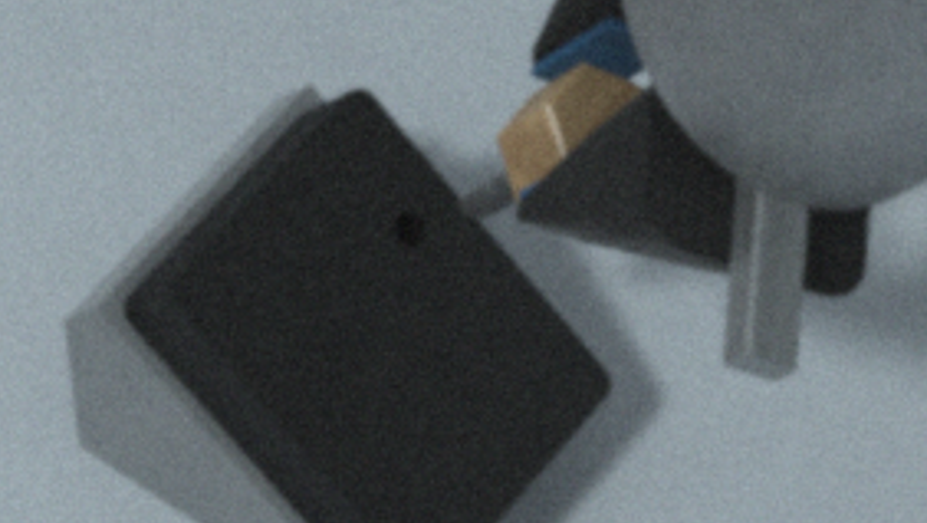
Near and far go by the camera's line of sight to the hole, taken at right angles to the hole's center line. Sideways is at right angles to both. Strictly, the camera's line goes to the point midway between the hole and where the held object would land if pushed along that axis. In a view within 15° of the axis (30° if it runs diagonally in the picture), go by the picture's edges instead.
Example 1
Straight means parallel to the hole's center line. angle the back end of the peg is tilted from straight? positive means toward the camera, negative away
-4°
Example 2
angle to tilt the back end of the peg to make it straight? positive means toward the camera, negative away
+4°
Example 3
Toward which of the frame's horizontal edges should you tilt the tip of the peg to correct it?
Toward the top edge
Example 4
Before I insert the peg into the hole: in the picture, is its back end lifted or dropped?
Lifted
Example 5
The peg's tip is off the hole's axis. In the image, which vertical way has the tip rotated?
Down
